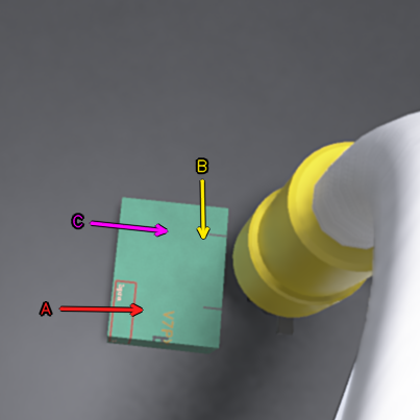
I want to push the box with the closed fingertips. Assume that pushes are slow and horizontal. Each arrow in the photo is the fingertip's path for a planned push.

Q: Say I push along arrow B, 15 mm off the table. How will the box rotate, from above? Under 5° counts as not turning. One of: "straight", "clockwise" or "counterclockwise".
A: clockwise

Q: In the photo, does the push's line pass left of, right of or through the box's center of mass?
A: Right of it

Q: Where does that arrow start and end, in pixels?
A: From [202, 180] to [203, 236]
